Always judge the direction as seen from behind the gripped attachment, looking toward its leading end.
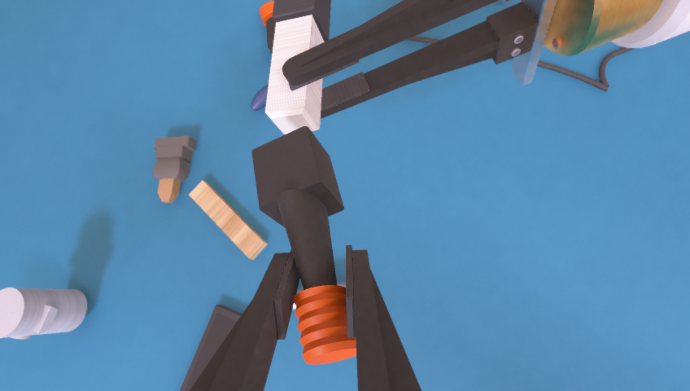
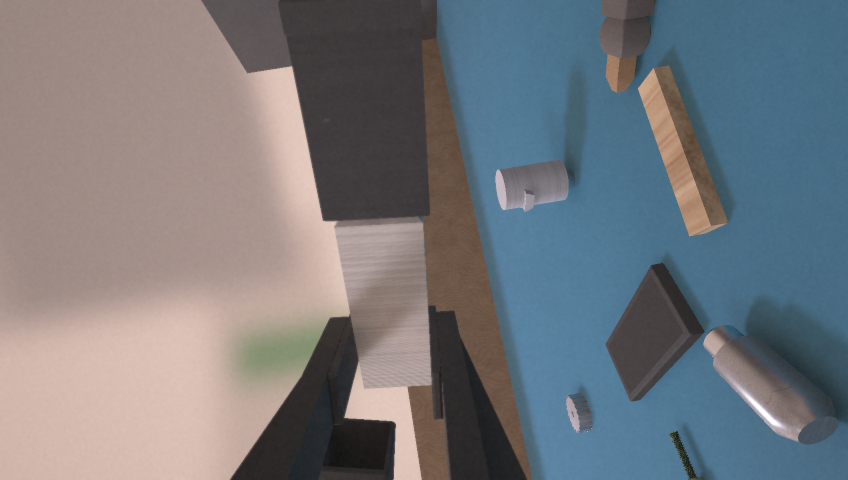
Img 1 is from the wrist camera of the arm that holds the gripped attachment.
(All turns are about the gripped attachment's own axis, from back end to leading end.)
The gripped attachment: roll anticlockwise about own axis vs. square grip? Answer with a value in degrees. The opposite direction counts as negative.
+18.7
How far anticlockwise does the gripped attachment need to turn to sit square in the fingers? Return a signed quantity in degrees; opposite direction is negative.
-18.7
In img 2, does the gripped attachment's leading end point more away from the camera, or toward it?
Toward
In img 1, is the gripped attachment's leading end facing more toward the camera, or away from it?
Away
